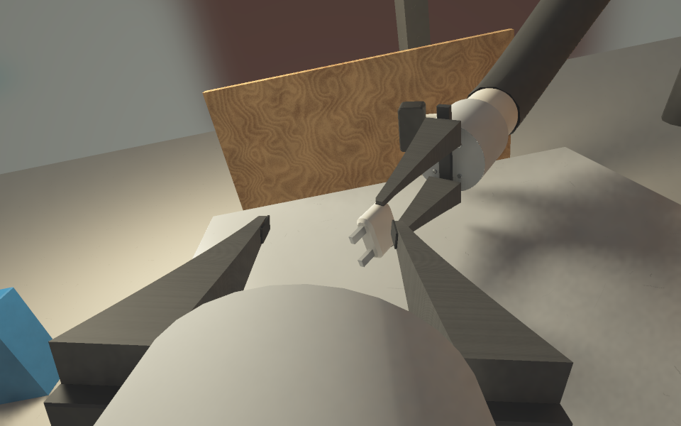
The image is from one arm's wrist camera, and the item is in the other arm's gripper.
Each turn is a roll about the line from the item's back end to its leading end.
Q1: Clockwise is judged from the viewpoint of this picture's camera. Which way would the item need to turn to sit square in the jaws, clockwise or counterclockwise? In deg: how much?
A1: Clockwise, 11 degrees
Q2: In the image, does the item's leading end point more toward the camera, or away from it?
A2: Toward
